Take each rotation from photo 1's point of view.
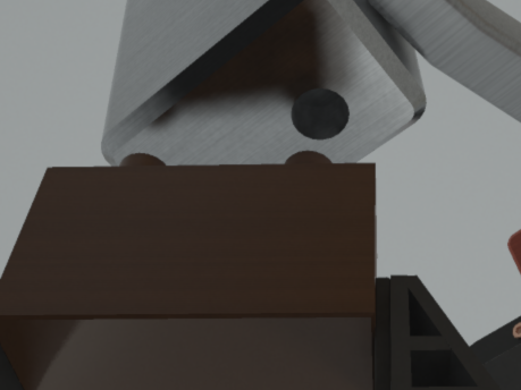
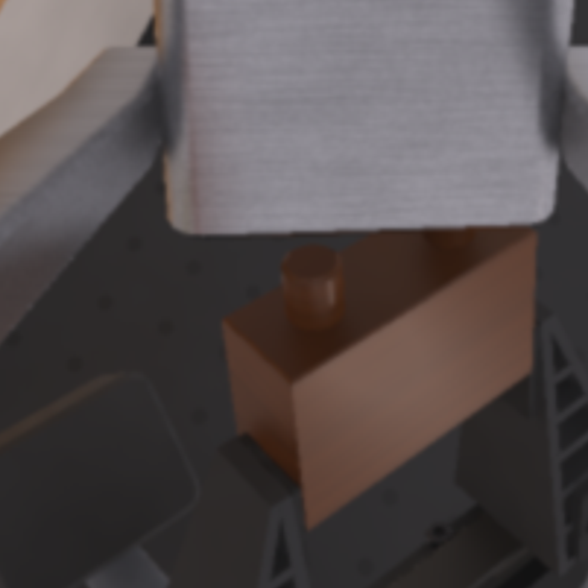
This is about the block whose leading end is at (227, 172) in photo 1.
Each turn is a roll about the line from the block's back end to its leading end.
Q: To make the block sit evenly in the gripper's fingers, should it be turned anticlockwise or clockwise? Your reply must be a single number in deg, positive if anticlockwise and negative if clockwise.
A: 0
